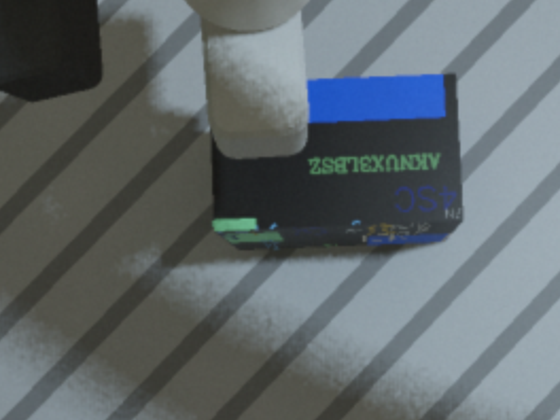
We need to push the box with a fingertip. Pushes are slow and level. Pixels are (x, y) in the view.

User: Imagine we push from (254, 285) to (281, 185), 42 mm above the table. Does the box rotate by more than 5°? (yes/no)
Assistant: yes
